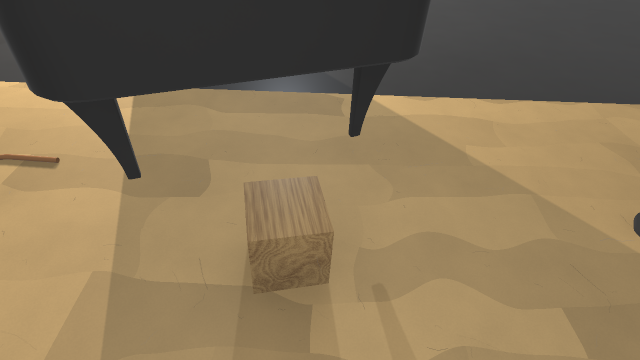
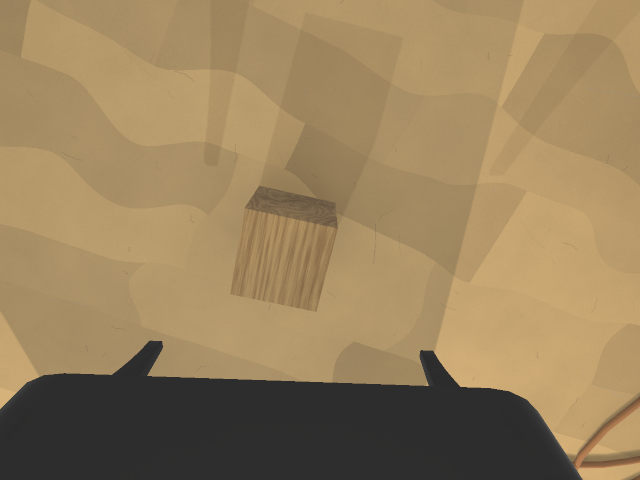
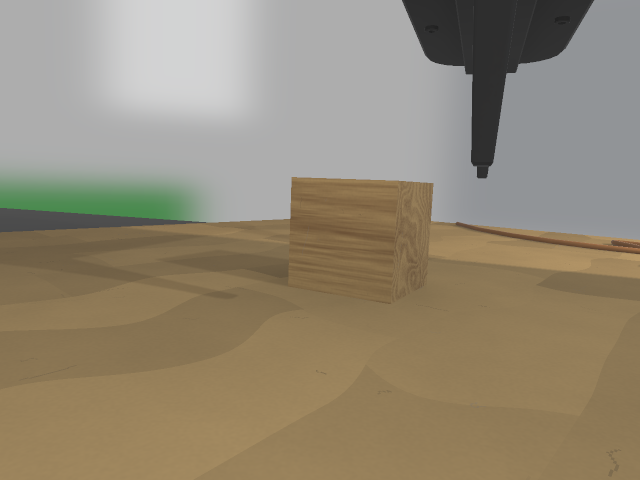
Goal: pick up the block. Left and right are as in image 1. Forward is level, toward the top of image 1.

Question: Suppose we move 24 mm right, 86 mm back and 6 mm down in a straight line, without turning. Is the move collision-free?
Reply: Yes
